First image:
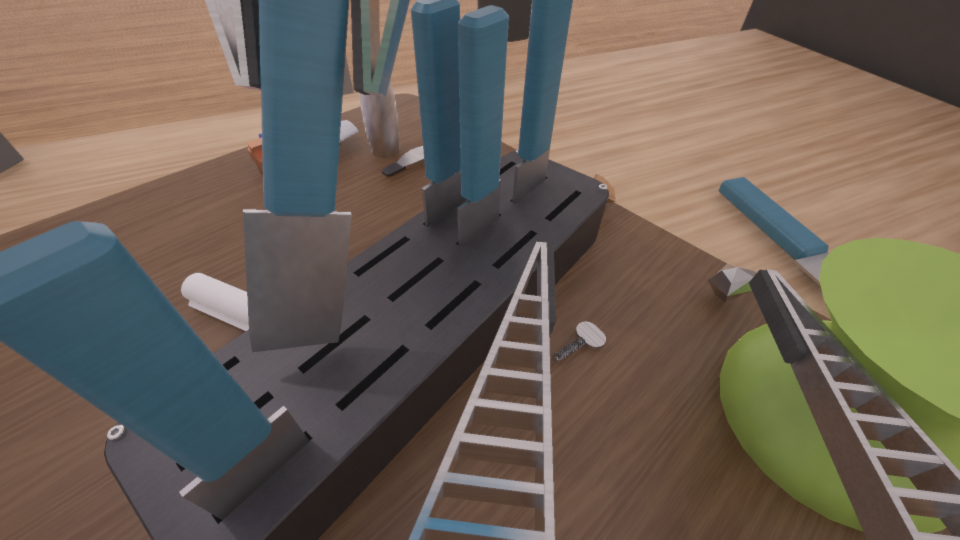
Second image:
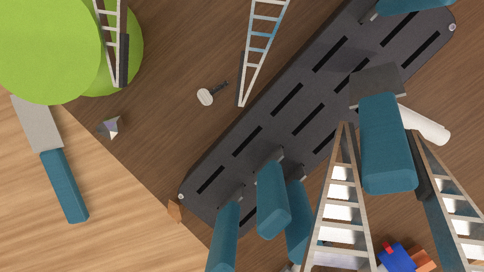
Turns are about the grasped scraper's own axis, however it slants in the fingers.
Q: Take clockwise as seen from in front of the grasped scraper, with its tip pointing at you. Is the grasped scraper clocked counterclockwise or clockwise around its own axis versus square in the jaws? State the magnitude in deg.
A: 29.6° clockwise

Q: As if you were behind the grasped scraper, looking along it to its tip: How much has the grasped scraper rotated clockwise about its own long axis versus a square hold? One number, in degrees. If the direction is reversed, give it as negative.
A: -29.6
